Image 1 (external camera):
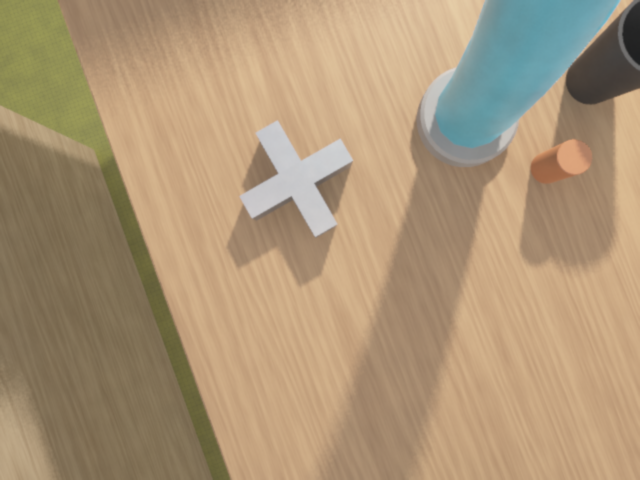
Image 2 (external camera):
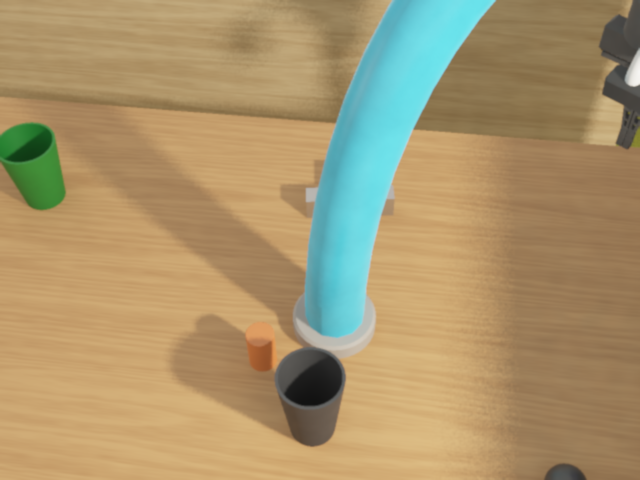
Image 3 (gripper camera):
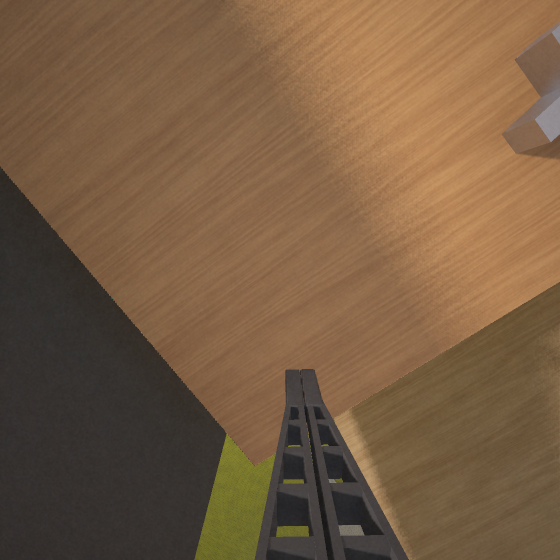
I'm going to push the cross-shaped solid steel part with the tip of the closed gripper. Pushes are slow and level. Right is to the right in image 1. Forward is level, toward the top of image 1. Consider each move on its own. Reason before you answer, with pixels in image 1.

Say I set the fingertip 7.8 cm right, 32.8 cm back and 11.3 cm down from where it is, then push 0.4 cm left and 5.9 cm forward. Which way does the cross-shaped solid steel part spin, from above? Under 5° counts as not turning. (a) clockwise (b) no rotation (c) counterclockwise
Center of mass: [297, 181]
Path: [247, 243] to [243, 179]
Looking along the push, its line passes 4.9 cm left of the center of mass.
Pushing on the left turns it clockwise.
Answer: a

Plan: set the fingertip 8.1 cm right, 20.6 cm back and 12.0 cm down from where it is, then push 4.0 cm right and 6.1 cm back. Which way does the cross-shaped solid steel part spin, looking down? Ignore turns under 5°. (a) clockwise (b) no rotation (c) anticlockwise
Center of mass: [297, 181]
Path: [252, 112] to [295, 177]
Looking along the push, its line passes 0.1 cm left of the center of mass.
That leaves almost no lever to turn it.
Answer: b

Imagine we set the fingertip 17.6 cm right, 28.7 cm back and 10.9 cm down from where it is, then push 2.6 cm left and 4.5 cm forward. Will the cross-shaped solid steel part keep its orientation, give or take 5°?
Center of mass: [297, 181]
Path: [355, 198] to [326, 149]
Looking along the push, its line passes 3.8 cm right of the center of mass.
Pushing on the right turns it counterclockwise.
Answer: No.
